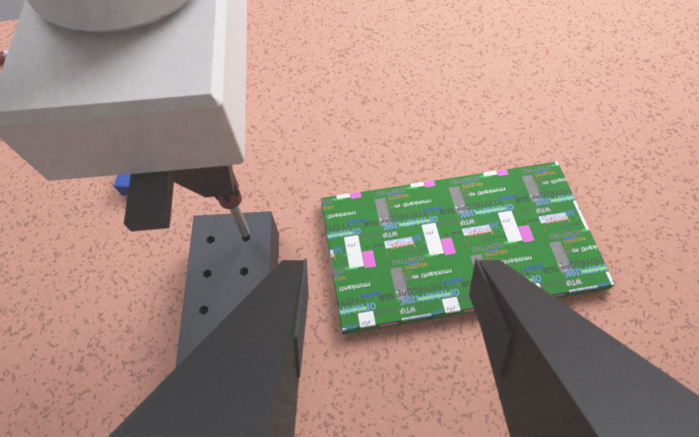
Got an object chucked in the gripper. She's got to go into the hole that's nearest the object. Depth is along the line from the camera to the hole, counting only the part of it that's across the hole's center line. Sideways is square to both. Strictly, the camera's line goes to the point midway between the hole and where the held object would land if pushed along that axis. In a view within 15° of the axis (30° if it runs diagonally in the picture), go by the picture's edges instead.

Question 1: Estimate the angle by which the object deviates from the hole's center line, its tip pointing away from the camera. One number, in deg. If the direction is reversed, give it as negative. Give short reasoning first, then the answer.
Tip at [245, 233]
30 mm back along its center line: [233, 205]
If it were straight, that would be at [233, 207]
The difference has a component of 2.4 px away from the camera
At about 1.58 px/mm, that's 2.4 / 1.58 = 1.5 mm
Its tail end leans asin(1.5 / 30) = 3° that way, so its tip points towards the camera
So: -3
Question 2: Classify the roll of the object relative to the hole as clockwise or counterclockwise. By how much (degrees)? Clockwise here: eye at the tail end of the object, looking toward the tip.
Unclear from this view: somewhere between 12° clockwise and 18° counterclockwise. I'd look again from closer, or from another side.
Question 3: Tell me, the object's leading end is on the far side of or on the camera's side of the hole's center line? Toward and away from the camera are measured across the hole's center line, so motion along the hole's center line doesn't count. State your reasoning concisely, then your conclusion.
Tip at [245, 233], hole at [246, 237]
Gap along the axis ≈ 7.4 mm
Pushed straight in, it lands at [248, 238]
Its miss has a component of 2.0 px towards the camera
Scale that way ≈ 1.45 px/mm
Offset = 2.0 / 1.45 = 1.4 mm
So: camera's side
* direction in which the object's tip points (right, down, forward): [0.04, 0.51, 0.86]
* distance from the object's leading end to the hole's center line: 1.7 mm
